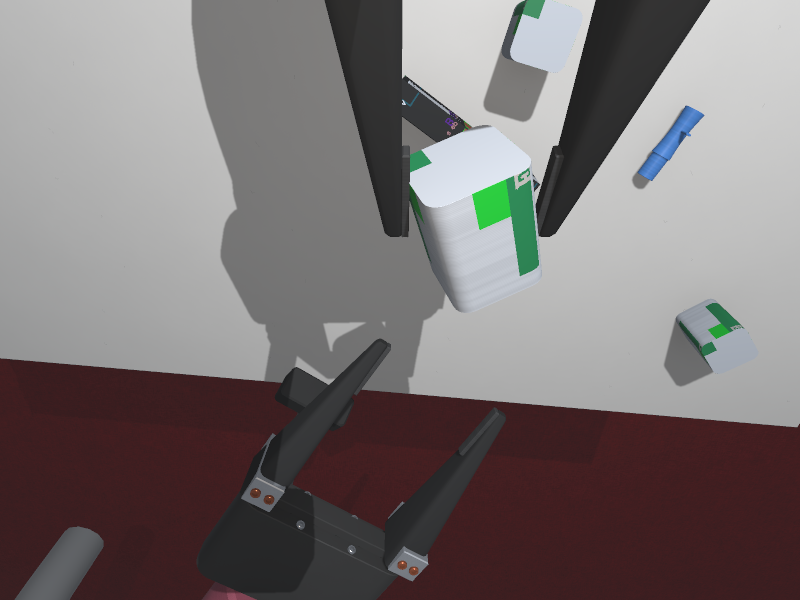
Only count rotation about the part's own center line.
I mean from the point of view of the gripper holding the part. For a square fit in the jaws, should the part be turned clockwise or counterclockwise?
Clockwise
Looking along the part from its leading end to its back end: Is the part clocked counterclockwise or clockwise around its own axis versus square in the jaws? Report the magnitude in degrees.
Clockwise, 18 degrees
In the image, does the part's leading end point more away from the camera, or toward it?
Away
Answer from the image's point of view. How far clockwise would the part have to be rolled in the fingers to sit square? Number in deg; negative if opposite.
+18
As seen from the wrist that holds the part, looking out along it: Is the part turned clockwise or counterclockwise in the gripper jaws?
Counterclockwise
